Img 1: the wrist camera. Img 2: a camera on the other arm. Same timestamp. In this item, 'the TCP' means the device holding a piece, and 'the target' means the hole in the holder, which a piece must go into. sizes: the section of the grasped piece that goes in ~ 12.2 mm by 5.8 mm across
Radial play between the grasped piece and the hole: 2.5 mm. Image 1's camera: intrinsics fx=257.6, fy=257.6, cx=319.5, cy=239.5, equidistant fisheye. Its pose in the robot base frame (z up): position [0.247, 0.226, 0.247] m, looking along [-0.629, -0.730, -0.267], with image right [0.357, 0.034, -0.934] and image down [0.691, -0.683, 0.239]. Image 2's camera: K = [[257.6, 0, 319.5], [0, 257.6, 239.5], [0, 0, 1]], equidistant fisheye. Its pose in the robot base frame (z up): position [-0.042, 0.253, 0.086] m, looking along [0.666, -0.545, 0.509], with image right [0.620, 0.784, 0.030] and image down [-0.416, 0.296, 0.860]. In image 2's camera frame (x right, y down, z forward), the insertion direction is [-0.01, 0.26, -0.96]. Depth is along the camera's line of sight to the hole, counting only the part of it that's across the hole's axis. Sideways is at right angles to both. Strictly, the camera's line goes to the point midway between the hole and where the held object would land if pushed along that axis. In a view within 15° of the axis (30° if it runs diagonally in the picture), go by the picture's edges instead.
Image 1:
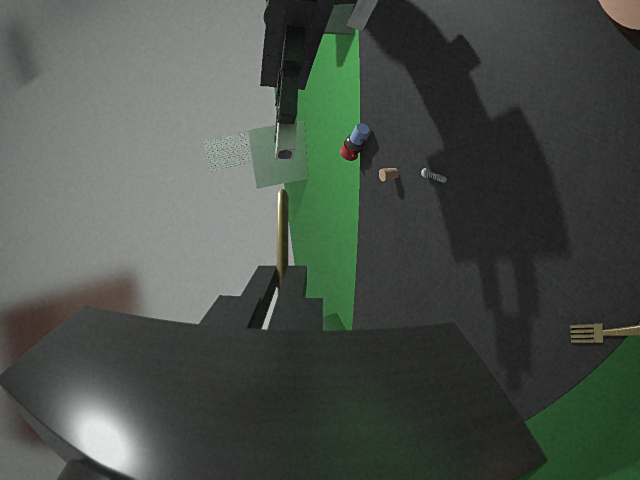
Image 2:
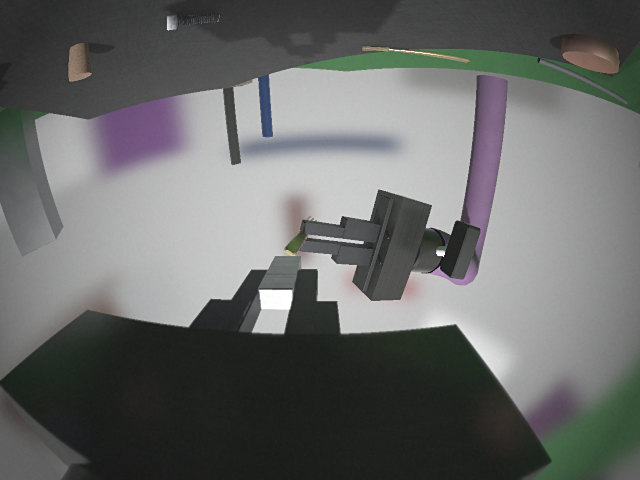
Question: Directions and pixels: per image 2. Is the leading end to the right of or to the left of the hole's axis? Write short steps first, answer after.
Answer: Leading end at (288, 252), hole at (288, 264)
Gap along the axis ≈ 29.2 mm
Pushed straight in, it lands at (284, 264)
Its miss has a component of 3.8 px to the left
Scale that way ≈ 1.26 px/mm
Offset = 3.8 / 1.26 = 3.0 mm
Final answer: left
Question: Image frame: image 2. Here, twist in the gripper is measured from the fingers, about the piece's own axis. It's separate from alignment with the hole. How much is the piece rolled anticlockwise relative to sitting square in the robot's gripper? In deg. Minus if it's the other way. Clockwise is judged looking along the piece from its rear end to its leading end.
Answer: +19
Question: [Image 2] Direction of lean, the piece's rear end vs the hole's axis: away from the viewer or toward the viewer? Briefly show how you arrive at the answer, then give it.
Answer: Leading end at (288, 252)
50 mm back along its center line: (300, 238)
If it were straight, that would be at (294, 238)
The difference has a component of 1.9 px toward the viewer
At about 0.89 px/mm, that's 1.9 / 0.89 = 2.1 mm
Its rear end leans asin(2.1 / 50) = 2° that way, so its leading end points away from the viewer
Final answer: toward
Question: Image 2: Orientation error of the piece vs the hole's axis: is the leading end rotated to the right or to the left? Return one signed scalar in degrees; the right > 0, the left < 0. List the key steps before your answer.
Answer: Leading end at (288, 252)
50 mm back along its center line: (300, 238)
If it were straight, that would be at (294, 238)
The difference has a component of 5.0 px to the right
At about 0.92 px/mm, that's 5.0 / 0.92 = 5.4 mm
Its rear end leans asin(5.4 / 50) = 6° that way, so its leading end points to the left
Final answer: -6
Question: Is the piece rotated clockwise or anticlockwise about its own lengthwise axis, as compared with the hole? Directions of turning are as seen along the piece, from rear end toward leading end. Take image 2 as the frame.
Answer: anticlockwise
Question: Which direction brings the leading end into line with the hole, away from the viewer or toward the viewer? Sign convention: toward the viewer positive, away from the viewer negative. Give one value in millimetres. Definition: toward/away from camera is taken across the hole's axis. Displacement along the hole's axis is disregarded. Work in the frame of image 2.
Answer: +1.2
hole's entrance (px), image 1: (285, 154)
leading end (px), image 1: (283, 190)
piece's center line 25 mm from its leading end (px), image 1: (282, 222)
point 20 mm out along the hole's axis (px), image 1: (284, 178)
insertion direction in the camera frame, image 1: [0.00, -0.99, 0.11]
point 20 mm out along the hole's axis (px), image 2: (291, 256)
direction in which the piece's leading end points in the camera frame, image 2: [-0.13, 0.26, -0.96]
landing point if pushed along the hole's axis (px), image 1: (284, 156)
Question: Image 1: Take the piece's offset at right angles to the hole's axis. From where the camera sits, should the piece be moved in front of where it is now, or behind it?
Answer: in front
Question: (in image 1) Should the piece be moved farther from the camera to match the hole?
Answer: No
